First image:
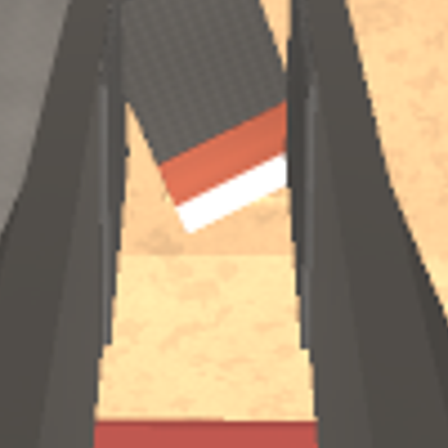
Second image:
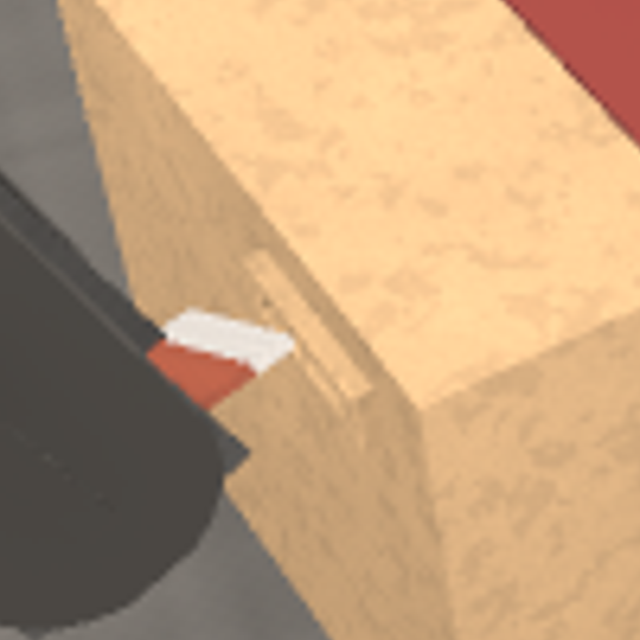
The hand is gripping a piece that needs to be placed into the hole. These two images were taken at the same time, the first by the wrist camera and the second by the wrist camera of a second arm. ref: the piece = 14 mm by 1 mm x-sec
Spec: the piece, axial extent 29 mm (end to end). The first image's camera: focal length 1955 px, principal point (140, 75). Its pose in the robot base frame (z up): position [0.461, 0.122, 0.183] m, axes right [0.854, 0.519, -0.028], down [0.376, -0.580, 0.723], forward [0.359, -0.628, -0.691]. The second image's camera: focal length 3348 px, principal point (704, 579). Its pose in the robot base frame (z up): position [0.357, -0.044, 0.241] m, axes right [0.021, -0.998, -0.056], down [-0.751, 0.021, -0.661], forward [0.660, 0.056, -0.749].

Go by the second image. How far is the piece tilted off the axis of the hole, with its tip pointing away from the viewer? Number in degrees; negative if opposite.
11
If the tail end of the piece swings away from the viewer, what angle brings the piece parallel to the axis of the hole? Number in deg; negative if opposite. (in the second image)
11
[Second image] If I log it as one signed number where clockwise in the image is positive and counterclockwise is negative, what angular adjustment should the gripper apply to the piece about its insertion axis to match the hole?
22°
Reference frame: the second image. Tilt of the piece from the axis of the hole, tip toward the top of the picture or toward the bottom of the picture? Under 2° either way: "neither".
up
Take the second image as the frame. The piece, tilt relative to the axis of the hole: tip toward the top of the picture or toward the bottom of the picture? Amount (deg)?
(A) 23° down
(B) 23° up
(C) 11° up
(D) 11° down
C
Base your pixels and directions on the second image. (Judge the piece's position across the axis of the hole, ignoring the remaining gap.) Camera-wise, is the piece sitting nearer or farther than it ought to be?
nearer
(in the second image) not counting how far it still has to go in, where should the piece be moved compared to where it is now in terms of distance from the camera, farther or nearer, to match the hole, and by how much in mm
farther, 5 mm
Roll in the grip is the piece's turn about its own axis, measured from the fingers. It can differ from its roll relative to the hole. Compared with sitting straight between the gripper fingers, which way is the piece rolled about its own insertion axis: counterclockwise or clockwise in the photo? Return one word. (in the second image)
counterclockwise
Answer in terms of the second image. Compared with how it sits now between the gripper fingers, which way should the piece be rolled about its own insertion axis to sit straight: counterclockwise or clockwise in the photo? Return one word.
clockwise
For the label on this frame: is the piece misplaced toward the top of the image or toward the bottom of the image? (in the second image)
Top
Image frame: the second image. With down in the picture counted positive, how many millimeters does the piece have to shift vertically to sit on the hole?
4 mm
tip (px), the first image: (252, 197)
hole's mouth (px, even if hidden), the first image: (262, 176)
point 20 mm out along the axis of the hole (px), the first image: (267, 32)
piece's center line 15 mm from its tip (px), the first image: (210, 92)
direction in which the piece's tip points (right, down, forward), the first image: [0.29, 0.66, 0.69]
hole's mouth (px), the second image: (301, 355)
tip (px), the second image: (241, 327)
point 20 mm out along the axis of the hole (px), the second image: (69, 459)
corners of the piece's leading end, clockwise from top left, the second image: (189, 308), (290, 335), (296, 346), (194, 320)
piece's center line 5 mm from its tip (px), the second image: (192, 362)
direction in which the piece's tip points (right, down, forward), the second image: [0.68, -0.57, 0.46]
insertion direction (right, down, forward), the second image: [0.85, -0.42, 0.31]
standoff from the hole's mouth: 5 mm
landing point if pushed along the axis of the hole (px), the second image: (295, 303)
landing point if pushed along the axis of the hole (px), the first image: (251, 228)
